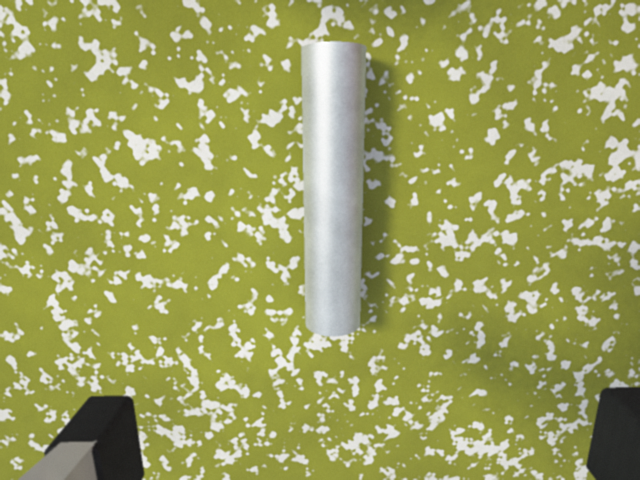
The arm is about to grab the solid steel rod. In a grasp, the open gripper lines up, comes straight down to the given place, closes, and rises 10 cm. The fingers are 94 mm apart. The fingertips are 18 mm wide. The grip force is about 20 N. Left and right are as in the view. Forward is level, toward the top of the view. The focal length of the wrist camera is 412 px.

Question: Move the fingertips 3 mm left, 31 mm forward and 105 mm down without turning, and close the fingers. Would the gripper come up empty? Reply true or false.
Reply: true
